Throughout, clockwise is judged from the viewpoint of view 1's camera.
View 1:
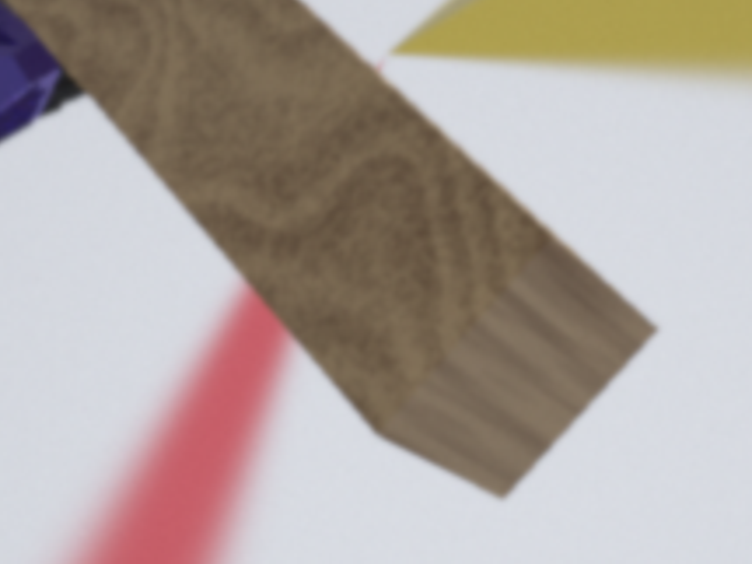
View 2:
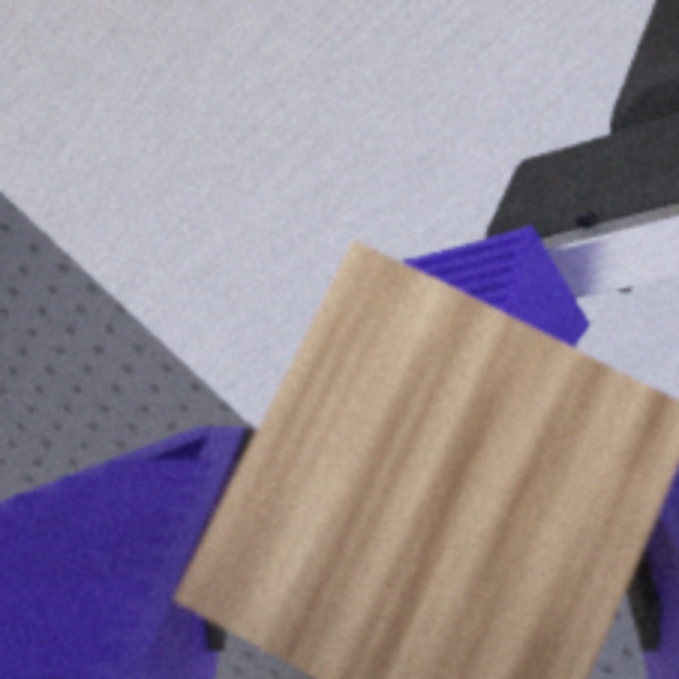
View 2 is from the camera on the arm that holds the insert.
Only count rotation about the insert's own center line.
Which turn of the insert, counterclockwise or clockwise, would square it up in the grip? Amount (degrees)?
clockwise, 26 deg
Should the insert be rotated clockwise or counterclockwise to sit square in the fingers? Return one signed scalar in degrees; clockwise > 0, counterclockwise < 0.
26
